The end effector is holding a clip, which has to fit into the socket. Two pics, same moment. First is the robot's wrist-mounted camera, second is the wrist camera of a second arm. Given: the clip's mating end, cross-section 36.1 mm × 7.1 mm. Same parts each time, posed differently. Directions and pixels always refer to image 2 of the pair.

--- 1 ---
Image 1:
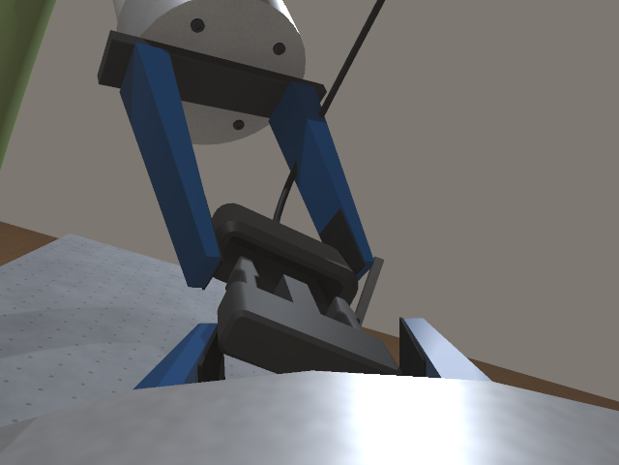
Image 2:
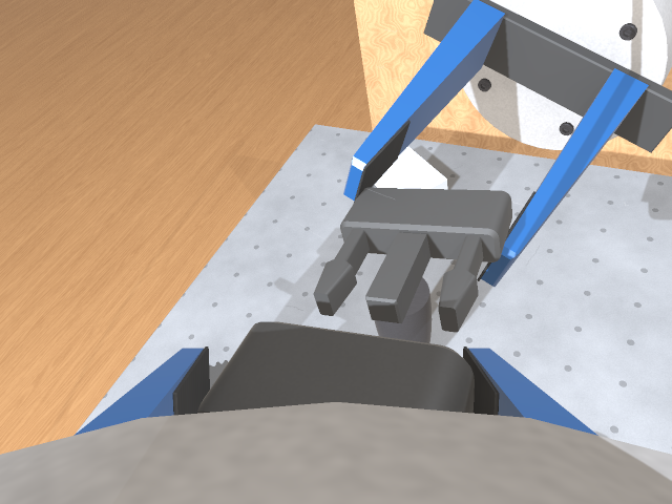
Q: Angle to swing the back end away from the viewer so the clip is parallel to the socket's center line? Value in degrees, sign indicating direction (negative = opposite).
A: 0
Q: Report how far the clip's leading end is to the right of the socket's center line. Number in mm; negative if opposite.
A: 0
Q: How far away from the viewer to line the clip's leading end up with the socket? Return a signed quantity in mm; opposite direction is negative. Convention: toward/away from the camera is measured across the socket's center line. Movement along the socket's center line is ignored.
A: -1

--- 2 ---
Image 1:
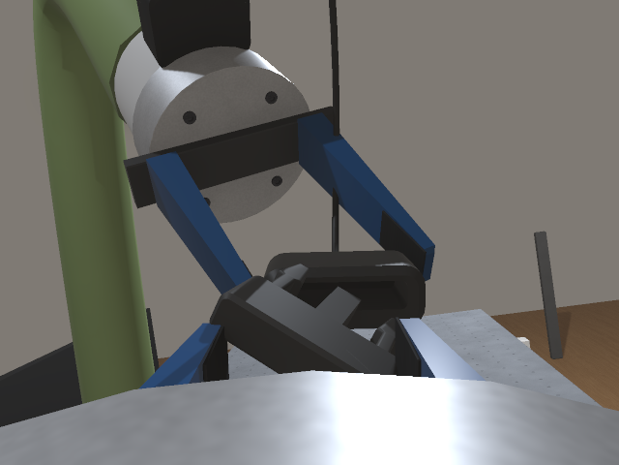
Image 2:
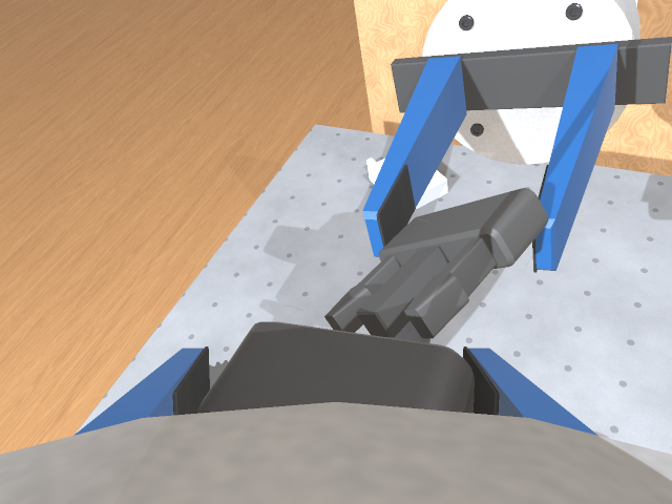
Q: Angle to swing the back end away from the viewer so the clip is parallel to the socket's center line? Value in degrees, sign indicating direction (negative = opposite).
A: 9
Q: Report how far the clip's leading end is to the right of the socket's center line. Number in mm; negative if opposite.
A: 0

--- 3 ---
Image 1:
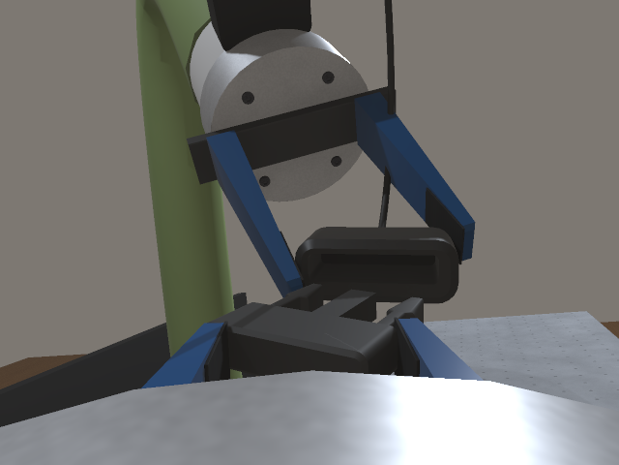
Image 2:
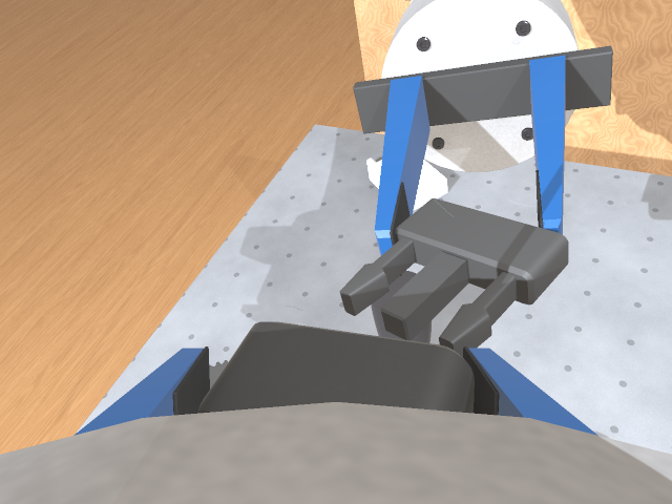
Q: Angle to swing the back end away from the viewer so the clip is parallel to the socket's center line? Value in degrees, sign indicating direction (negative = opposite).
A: 9
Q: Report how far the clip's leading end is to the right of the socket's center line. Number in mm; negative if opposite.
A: 4
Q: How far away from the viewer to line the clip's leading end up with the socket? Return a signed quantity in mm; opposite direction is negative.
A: -5

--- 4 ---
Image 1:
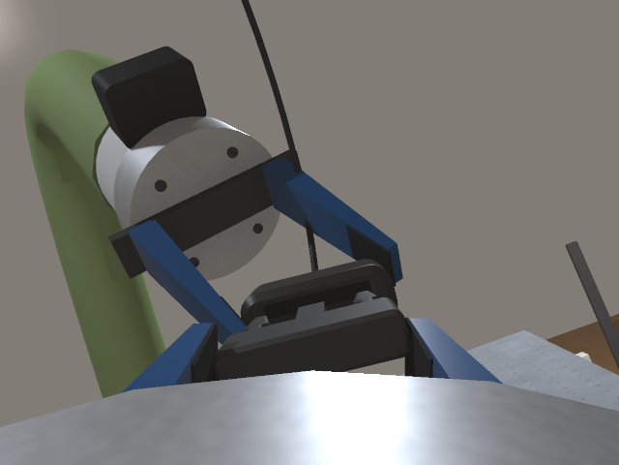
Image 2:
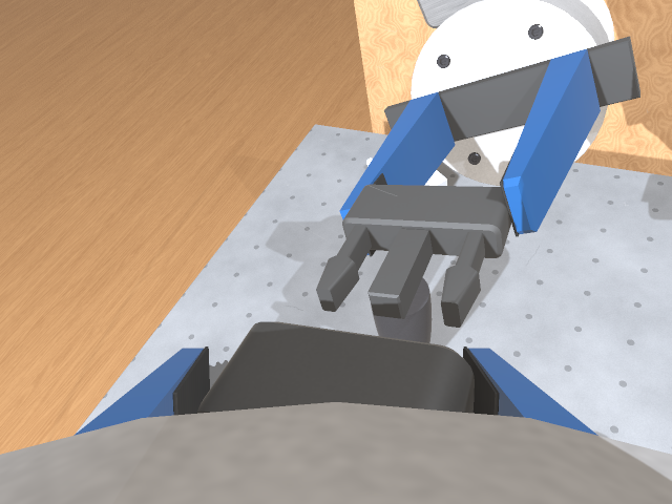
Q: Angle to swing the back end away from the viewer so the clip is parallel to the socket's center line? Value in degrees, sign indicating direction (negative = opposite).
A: 0
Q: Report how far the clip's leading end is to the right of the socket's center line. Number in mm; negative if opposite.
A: 0
